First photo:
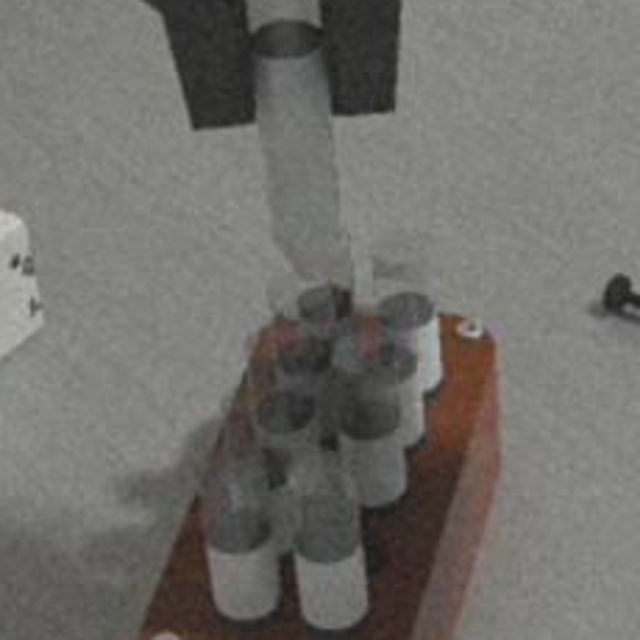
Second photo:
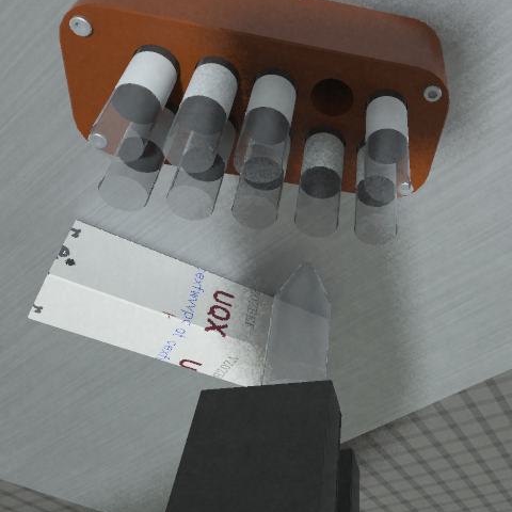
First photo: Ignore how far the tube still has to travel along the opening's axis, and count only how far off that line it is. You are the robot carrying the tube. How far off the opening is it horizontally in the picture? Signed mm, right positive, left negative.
-2.5 mm

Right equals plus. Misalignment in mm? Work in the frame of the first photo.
-2.5 mm

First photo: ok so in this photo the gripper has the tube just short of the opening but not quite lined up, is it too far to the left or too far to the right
too far to the left

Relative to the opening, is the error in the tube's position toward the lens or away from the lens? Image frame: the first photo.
Away from the lens

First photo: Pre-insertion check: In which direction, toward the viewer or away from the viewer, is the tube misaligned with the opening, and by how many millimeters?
Away from the viewer, 2.1 mm

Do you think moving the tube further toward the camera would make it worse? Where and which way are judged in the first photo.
No
